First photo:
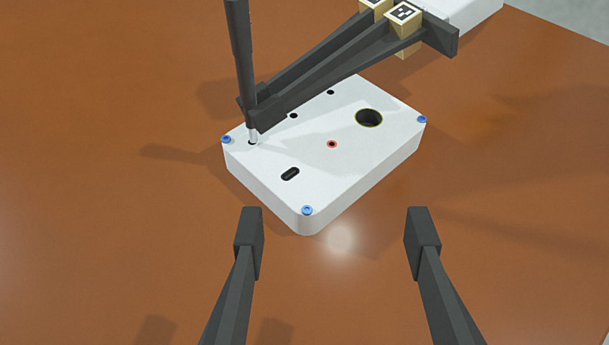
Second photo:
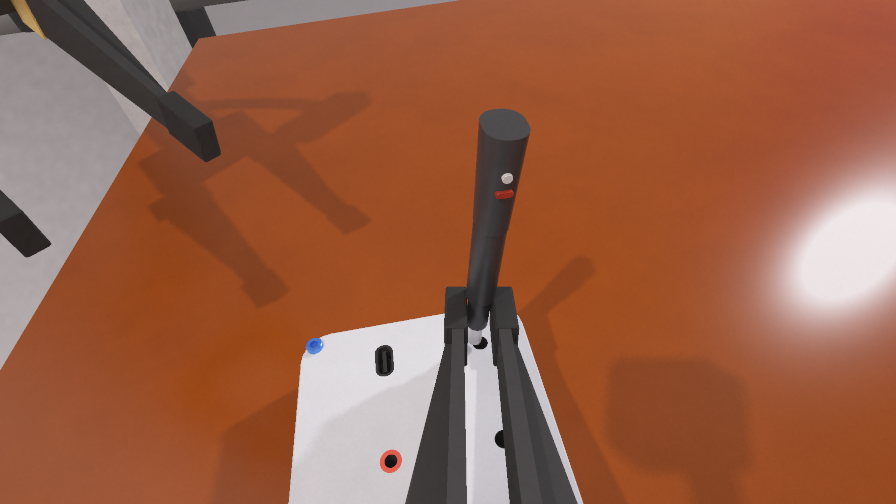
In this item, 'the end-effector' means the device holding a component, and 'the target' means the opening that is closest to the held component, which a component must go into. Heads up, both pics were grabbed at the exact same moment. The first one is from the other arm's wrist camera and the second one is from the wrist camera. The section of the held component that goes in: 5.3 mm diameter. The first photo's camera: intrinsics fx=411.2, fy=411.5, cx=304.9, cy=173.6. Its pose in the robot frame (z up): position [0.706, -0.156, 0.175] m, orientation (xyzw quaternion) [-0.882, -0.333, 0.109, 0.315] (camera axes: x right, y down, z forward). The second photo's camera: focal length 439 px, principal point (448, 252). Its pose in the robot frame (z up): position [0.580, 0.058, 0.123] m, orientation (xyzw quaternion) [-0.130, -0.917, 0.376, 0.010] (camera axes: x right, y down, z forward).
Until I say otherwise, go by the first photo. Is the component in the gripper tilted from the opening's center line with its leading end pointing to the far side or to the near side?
Near side
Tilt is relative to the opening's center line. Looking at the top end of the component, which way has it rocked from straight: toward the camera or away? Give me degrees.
Away from the camera, 7°
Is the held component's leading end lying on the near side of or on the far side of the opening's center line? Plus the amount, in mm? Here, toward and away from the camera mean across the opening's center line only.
Near side, 1.9 mm
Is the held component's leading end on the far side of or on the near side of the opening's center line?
Near side
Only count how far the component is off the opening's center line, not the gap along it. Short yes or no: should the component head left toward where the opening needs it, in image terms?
Yes
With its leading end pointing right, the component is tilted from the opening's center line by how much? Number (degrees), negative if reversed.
0
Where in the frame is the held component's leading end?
(253, 140)
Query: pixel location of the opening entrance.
(252, 141)
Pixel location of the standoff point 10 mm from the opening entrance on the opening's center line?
(251, 131)
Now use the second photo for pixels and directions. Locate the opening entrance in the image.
(480, 342)
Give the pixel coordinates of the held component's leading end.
(474, 339)
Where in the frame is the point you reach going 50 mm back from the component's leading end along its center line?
(486, 254)
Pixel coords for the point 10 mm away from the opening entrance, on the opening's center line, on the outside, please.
(479, 328)
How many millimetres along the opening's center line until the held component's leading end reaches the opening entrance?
2.9 mm
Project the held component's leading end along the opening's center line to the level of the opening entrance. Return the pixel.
(474, 343)
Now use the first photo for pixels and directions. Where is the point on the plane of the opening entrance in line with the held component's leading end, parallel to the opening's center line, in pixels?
(254, 143)
